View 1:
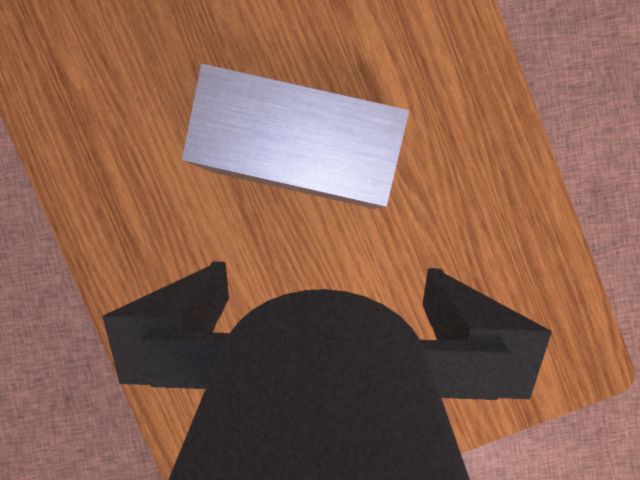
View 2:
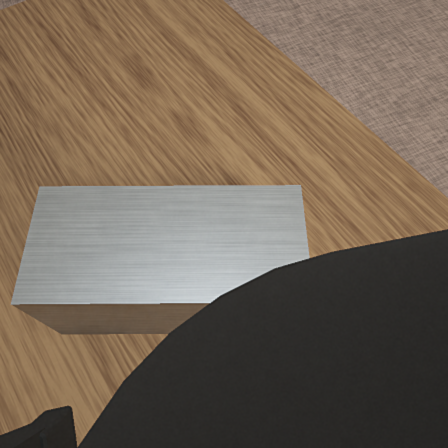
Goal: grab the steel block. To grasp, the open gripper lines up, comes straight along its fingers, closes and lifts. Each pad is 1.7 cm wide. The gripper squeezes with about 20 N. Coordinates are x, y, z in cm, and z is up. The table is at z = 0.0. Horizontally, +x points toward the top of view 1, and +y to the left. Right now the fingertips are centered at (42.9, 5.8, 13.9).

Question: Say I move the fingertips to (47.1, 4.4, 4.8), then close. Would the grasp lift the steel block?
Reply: No
